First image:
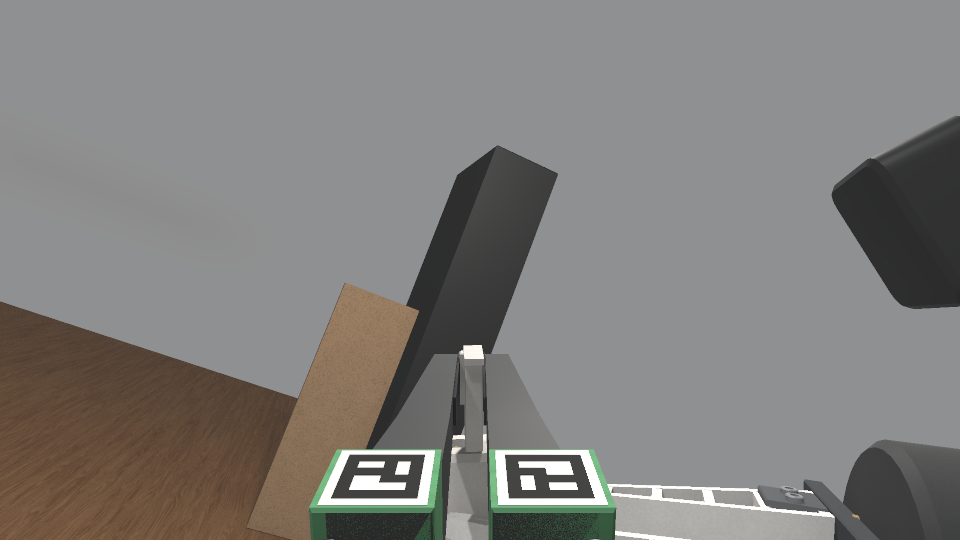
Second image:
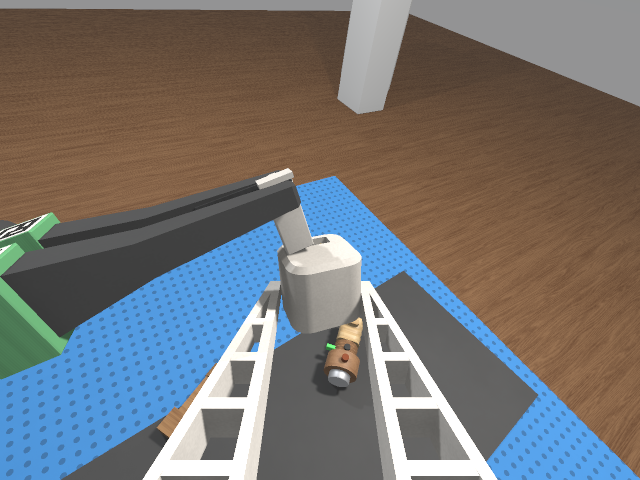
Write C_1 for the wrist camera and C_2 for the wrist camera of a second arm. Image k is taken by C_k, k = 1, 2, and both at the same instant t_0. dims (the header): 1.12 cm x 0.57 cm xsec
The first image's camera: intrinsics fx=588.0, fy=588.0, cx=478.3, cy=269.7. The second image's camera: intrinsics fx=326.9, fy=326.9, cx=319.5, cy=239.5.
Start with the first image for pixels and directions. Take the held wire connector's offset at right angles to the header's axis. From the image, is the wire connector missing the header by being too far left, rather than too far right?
No
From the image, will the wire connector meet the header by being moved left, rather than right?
Yes
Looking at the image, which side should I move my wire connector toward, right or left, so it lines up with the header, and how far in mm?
Left, 5.2 mm
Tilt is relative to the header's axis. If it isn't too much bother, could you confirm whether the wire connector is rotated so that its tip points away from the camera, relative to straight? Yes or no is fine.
Yes
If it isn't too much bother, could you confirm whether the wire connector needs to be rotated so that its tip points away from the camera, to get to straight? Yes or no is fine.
No
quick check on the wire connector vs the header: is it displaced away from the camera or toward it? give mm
toward the camera, 7.8 mm
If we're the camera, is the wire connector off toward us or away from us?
toward us
